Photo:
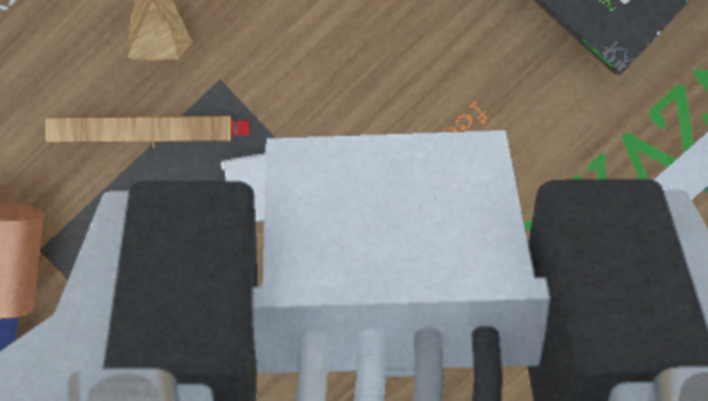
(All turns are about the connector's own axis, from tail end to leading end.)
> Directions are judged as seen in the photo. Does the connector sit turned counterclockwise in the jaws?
Yes
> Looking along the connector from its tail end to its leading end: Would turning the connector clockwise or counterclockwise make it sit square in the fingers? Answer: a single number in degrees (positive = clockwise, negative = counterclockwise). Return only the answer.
2
